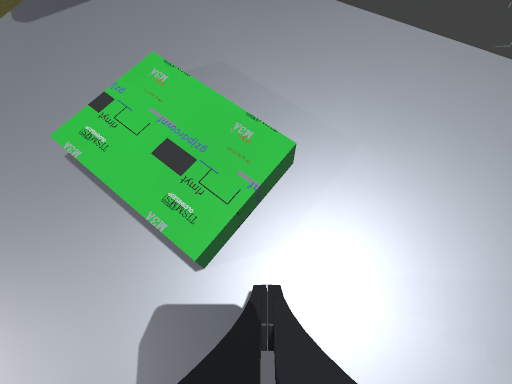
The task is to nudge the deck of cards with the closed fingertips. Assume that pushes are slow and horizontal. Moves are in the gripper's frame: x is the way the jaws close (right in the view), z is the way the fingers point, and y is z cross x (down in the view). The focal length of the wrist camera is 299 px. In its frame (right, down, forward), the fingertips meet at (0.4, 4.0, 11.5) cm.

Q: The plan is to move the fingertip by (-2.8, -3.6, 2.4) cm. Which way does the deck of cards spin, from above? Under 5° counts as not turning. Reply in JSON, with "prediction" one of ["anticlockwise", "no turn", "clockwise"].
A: {"prediction": "no turn"}

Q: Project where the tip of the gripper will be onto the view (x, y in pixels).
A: (203, 191)

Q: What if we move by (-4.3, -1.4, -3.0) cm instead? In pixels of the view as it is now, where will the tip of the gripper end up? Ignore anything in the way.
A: (114, 303)

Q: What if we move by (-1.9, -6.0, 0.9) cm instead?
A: (215, 136)
